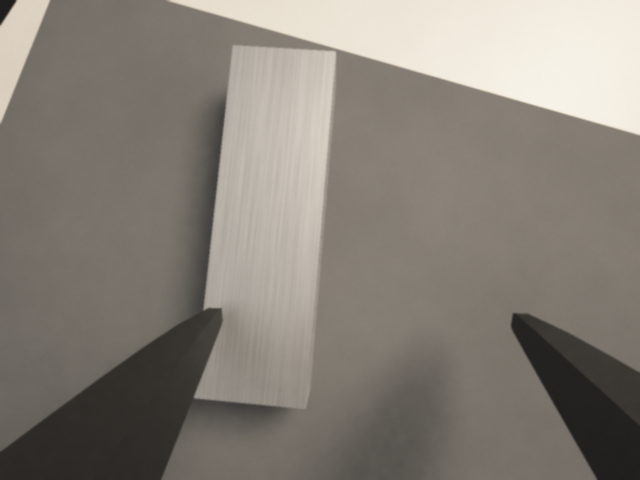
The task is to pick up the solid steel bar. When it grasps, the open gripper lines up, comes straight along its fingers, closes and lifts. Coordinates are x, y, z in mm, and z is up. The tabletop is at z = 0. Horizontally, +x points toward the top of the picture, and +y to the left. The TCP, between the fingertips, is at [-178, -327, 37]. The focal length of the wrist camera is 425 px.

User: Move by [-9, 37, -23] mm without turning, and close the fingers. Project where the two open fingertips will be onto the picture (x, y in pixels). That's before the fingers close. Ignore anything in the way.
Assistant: [145, 333] and [392, 338]

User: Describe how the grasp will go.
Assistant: It swings in the fingers, since they grip too far from its center of mass.

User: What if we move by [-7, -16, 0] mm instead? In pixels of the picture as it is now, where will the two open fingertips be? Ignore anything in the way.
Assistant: [268, 334] and [561, 340]

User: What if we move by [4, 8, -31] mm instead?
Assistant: [223, 299] and [459, 303]
